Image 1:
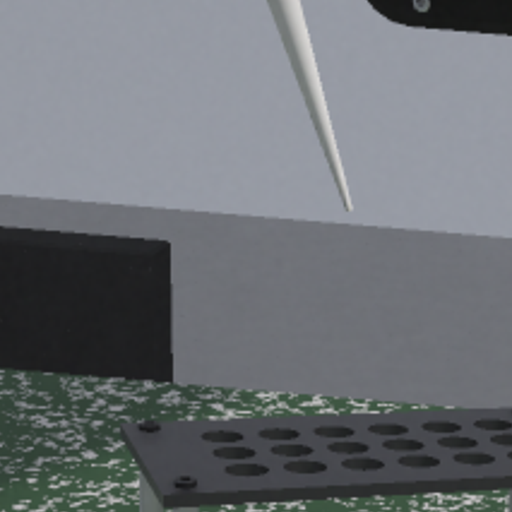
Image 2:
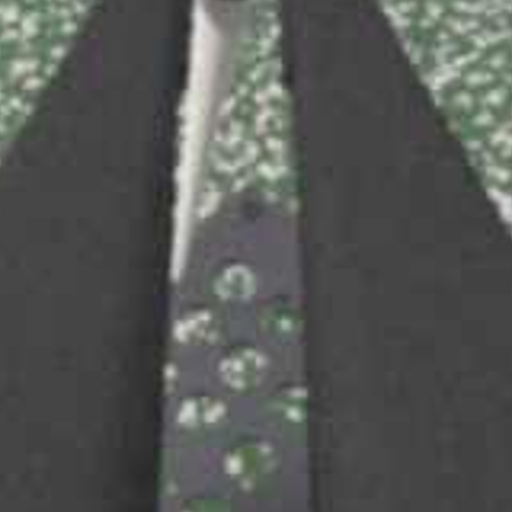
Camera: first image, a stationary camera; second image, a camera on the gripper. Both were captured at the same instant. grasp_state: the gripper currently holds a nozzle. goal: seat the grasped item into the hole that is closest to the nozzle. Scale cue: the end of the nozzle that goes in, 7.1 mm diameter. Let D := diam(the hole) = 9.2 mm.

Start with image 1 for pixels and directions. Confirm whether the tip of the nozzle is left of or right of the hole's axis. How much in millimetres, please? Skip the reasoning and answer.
Left, 0.3 mm
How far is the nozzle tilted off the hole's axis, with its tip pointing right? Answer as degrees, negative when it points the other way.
+17
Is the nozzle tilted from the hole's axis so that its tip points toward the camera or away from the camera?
Away
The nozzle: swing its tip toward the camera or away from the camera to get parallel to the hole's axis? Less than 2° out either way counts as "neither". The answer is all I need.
Toward
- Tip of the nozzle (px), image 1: (349, 210)
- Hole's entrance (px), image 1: (348, 447)
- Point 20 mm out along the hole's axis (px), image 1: (349, 359)
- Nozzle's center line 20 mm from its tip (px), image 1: (320, 119)
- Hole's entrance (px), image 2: (201, 415)
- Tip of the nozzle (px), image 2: (177, 277)
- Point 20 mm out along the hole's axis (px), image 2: (193, 371)
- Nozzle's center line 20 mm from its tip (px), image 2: (194, 177)
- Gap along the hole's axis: 52.5 mm
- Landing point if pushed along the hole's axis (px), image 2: (200, 411)
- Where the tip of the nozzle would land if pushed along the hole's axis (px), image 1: (346, 448)
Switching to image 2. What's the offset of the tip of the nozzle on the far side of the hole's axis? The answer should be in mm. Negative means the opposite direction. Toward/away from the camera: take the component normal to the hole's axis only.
+0.7
